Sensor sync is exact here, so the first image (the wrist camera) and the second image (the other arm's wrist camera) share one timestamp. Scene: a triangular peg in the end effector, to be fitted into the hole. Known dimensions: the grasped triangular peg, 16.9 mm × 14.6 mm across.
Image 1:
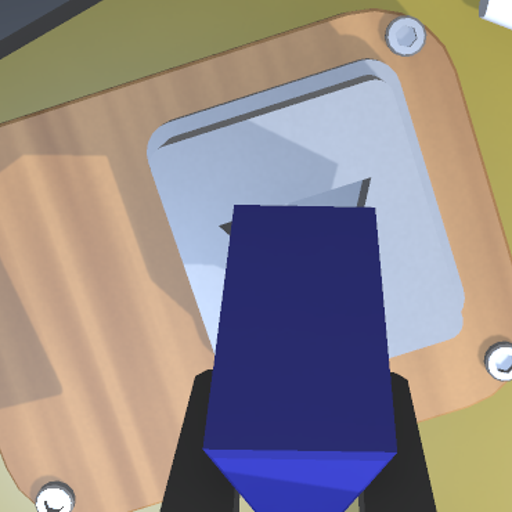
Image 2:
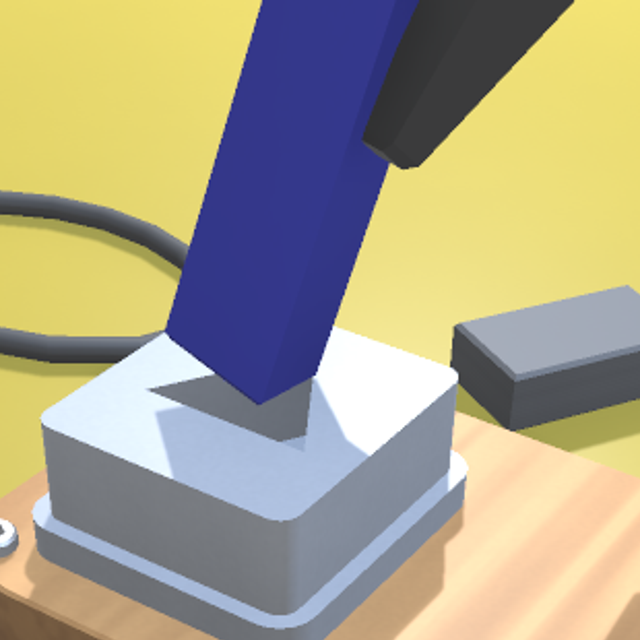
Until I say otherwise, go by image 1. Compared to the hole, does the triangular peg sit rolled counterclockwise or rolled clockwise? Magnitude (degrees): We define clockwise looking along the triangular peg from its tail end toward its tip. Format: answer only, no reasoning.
Clockwise, 19°
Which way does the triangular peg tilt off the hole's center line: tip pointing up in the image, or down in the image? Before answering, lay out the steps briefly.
Tip at (304, 237)
30 mm back along its center line: (300, 408)
If it were straight, that would be at (306, 303)
The difference has a component of 112.4 px down in the image
At about 10.03 px/mm, that's 112.4 / 10.03 = 11.2 mm
Its tail end leans asin(11.2 / 30) = 22° that way, so its tip points up in the image
Answer: Up
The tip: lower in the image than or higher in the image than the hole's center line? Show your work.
Tip at (304, 237), hole at (308, 244)
Gap along the axis ≈ 3.4 mm
Pushed straight in, it lands at (304, 231)
Its miss has a component of 12.8 px up in the image
Scale that way ≈ 7.8 px/mm
Offset = 12.8 / 7.8 = 1.6 mm
Answer: Higher
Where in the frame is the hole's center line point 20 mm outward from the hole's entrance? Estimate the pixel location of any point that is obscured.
(310, 284)
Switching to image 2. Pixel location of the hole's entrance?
(255, 396)
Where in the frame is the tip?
(246, 374)
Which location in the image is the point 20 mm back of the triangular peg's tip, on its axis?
(308, 182)
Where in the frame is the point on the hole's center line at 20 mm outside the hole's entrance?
(254, 213)
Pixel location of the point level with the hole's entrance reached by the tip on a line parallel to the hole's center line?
(246, 403)
